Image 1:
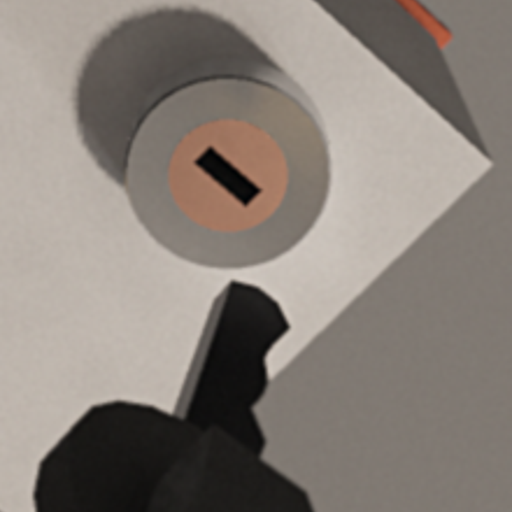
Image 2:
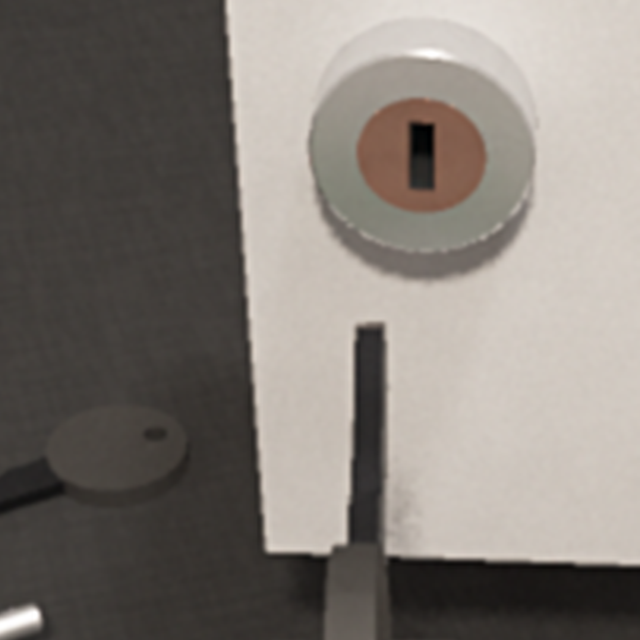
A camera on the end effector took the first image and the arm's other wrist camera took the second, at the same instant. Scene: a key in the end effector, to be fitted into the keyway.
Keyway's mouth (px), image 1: (228, 176)
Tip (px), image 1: (259, 303)
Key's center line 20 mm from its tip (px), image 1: (232, 398)
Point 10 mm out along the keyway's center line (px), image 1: (226, 206)
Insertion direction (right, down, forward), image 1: [0.00, -0.36, 0.93]
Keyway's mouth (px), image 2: (421, 156)
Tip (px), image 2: (371, 332)
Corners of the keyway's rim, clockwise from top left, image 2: (407, 121), (435, 122), (435, 190), (408, 189)
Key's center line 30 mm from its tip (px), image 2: (365, 569)
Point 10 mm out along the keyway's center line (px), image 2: (416, 205)
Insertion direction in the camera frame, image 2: [0.00, -0.67, 0.74]
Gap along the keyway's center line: 36.4 mm
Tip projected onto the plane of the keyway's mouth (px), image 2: (397, 135)
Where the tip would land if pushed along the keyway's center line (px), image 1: (257, 173)

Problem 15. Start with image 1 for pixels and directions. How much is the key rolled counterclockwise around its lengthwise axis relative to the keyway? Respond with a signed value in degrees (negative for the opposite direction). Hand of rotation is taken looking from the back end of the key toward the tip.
3

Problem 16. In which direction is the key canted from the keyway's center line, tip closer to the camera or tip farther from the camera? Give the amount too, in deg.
Farther, 2 degrees

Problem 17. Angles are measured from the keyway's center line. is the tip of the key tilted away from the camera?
yes

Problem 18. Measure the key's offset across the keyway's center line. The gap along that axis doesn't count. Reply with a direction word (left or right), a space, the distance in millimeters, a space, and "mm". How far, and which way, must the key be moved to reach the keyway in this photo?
left 3.5 mm
